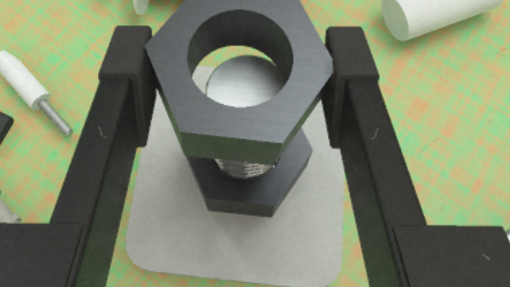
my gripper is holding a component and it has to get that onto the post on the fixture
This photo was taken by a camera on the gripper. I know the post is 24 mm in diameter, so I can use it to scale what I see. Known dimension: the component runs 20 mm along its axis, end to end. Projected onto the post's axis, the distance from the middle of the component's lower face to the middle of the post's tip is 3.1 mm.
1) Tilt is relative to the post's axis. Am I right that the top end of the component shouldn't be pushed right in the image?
Yes
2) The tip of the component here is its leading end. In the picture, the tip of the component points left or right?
left
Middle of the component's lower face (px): (237, 88)
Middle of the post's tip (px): (248, 92)
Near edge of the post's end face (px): (247, 132)
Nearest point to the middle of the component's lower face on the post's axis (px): (248, 88)
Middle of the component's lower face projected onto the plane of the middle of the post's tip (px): (237, 92)
